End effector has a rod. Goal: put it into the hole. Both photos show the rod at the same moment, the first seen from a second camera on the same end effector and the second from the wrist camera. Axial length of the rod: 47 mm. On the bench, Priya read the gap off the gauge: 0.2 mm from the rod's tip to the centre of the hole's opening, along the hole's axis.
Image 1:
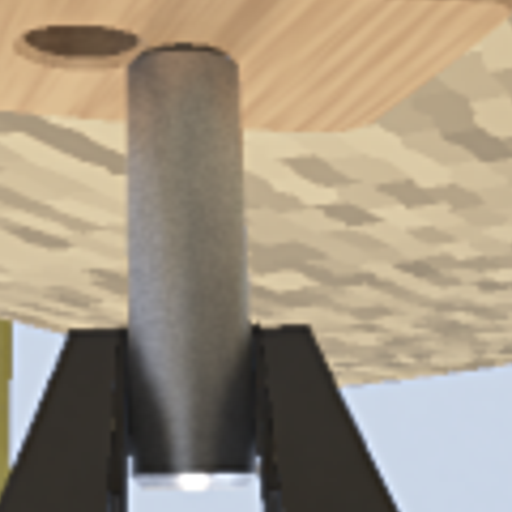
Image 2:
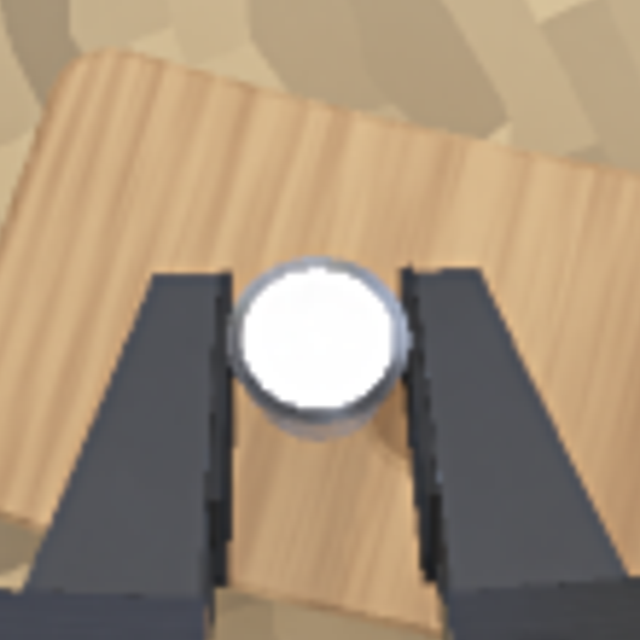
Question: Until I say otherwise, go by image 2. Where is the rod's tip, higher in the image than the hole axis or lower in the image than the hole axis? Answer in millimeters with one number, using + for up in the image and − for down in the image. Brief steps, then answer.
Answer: Tip at (319, 378), hole at (440, 404)
Gap along the axis ≈ 0.2 mm
Pushed straight in, it lands at (319, 378)
Its miss has a component of 26.2 px up in the image
Scale that way ≈ 10.29 px/mm
Offset = 26.2 / 10.29 = 2.5 mm
=> +2.5
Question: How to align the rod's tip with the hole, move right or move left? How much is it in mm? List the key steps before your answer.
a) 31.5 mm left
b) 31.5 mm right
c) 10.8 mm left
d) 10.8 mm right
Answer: Tip at (319, 378), hole at (440, 404)
Gap along the axis ≈ 0.2 mm
Pushed straight in, it lands at (319, 378)
Its miss has a component of 121.1 px left
Scale that way ≈ 11.25 px/mm
Offset = 121.1 / 11.25 = 10.8 mm
=> d
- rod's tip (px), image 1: (182, 58)
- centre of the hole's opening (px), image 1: (81, 48)
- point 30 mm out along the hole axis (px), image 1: (78, 321)
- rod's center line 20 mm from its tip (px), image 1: (186, 234)
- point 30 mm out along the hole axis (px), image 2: (463, 387)
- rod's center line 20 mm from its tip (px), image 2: (318, 364)
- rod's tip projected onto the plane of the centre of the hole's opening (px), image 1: (182, 57)
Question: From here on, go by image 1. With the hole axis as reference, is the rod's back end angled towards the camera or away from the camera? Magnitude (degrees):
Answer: 0°
